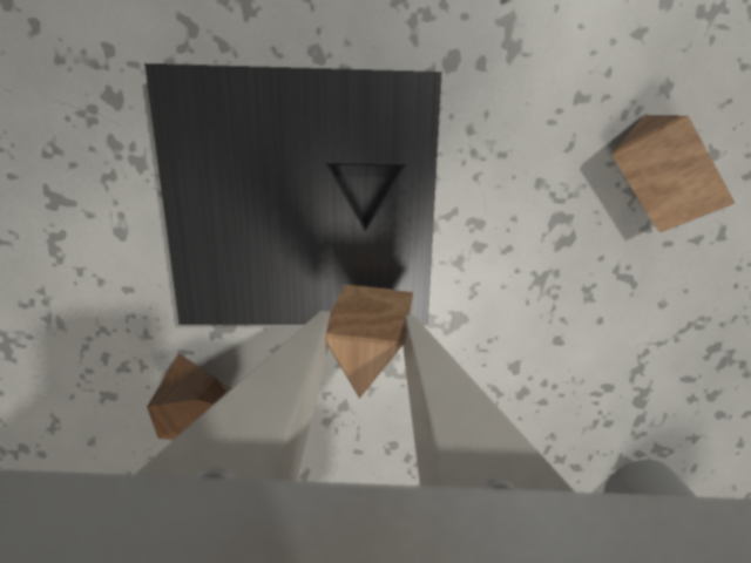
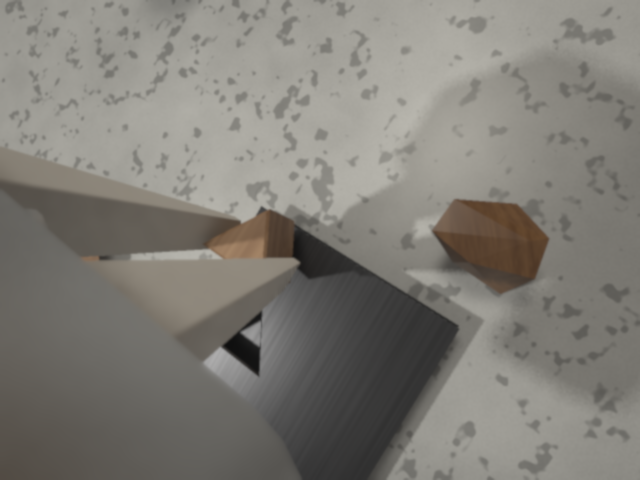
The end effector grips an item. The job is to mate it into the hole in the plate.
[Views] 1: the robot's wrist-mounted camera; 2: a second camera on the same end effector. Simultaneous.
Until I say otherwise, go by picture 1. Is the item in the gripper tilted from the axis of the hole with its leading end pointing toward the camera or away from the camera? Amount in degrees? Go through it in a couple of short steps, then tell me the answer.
If it were straight, the item would be seen about 23° from end-on
It's seen about 26° from end-on
Its tail end leans 26 - 23 = 3° away from the camera, so its leading end points toward the camera
Answer: Toward, 3 degrees
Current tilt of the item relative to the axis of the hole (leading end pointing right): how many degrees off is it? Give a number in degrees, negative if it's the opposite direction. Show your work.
Leading end at [377, 305]
30 mm back along its center line: [365, 346]
If it were straight, that would be at [380, 342]
The difference has a component of 15.0 px left
At about 3.18 px/mm, that's 15.0 / 3.18 = 4.7 mm
Its tail end leans asin(4.7 / 30) = 9° that way, so its leading end points right
Answer: 9
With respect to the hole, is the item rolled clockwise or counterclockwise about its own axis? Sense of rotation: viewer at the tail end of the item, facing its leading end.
Clockwise
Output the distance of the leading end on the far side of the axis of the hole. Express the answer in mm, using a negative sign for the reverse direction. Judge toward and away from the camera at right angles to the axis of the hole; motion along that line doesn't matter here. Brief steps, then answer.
Picture 1: leading end at [377, 305], hole at [365, 187]
Picture 2: leading end at [275, 250], hole at [243, 341]
Let g be the gap along the axis, d the offset away from picture 1's camera, and s the offset to the right in picture 1
s ≈ 2.6 mm
In picture 1 it looks 43.2 mm out along the axis: 0.15 g + 0.99 d - 0.05 s = 43.2
In picture 2 it looks -20.7 mm out along the axis: 0.49 g - 0.62 d + 0.62 s = -20.7
Solving: g = 8.3 mm, d = 42.5 mm
Answer: 42.5
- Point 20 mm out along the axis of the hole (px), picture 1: [365, 197]
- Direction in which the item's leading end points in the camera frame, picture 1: [0.11, -0.37, 0.92]
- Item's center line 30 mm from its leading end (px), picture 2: [252, 247]
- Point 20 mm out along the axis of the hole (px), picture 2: [218, 348]
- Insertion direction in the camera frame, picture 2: [0.28, 0.11, 0.95]
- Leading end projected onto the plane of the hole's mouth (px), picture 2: [283, 252]
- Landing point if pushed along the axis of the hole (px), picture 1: [377, 297]
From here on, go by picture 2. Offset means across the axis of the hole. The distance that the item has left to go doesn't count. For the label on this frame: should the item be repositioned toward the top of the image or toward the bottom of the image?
Bottom
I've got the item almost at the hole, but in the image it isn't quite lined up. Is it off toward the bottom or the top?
top
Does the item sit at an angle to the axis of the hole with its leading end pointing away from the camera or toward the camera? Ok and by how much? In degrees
Away, 9 degrees
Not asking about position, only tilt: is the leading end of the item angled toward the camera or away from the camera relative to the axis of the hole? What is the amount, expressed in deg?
Away, 9 degrees
